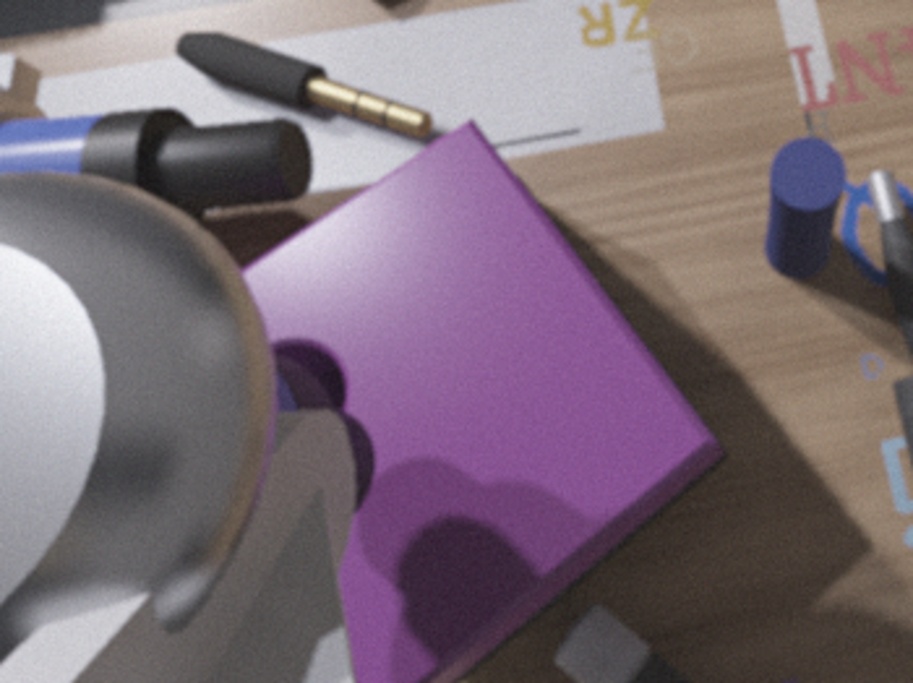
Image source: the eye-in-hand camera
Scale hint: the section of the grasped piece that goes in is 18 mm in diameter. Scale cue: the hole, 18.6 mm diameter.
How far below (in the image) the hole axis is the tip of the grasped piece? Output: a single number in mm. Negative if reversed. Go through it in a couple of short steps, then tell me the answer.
Tip at (316, 473), hole at (285, 400)
Gap along the axis ≈ 15.6 mm
Pushed straight in, it lands at (360, 475)
Its miss has a component of 64.5 px toward the bottom of the picture
Scale that way ≈ 6.78 px/mm
Offset = 64.5 / 6.78 = 9.5 mm
So: 9.5
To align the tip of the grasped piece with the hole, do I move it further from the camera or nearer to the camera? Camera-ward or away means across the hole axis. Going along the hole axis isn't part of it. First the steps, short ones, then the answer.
Tip at (316, 473), hole at (285, 400)
Gap along the axis ≈ 15.6 mm
Pushed straight in, it lands at (360, 475)
Its miss has a component of 93.7 px nearer to the camera
Scale that way ≈ 6.2 px/mm
Offset = 93.7 / 6.2 = 15.1 mm
So: further
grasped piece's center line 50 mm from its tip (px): (75, 459)
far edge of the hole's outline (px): (229, 393)
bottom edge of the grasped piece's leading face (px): (297, 533)
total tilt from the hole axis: 0°
